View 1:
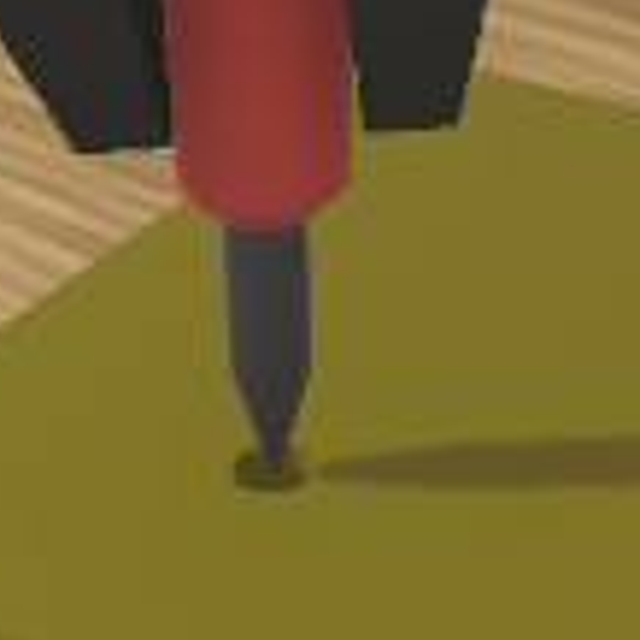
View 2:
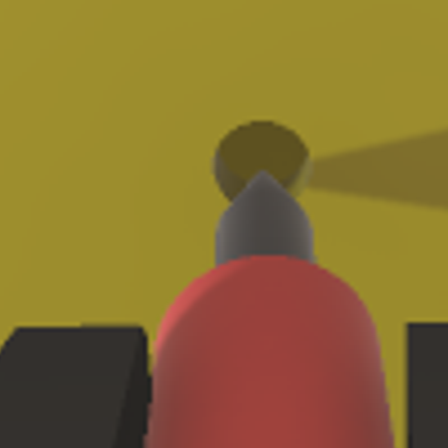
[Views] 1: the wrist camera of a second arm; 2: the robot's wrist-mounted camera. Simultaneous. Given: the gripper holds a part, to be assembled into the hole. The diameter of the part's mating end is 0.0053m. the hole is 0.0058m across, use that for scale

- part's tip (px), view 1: (274, 470)
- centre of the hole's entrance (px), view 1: (274, 467)
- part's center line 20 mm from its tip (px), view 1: (264, 191)
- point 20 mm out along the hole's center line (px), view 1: (252, 189)
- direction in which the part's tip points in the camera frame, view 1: [0.05, 0.83, 0.55]
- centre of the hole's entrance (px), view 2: (262, 166)
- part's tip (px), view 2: (262, 177)
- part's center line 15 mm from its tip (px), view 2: (265, 297)
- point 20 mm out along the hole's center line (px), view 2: (251, 334)
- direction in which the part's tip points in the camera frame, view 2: [-0.04, -0.26, 0.96]
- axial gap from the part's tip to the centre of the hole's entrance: 0.2 mm
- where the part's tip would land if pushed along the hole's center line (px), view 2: (262, 176)
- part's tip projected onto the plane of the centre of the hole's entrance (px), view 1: (274, 472)

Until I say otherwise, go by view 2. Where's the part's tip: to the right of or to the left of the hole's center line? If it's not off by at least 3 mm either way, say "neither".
neither
